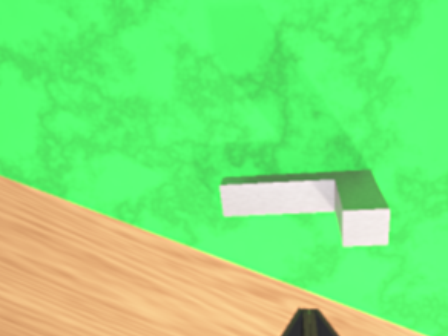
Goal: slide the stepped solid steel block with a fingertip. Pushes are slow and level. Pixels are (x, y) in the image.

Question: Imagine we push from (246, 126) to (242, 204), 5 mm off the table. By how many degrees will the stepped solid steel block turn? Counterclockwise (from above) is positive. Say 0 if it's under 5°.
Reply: 24
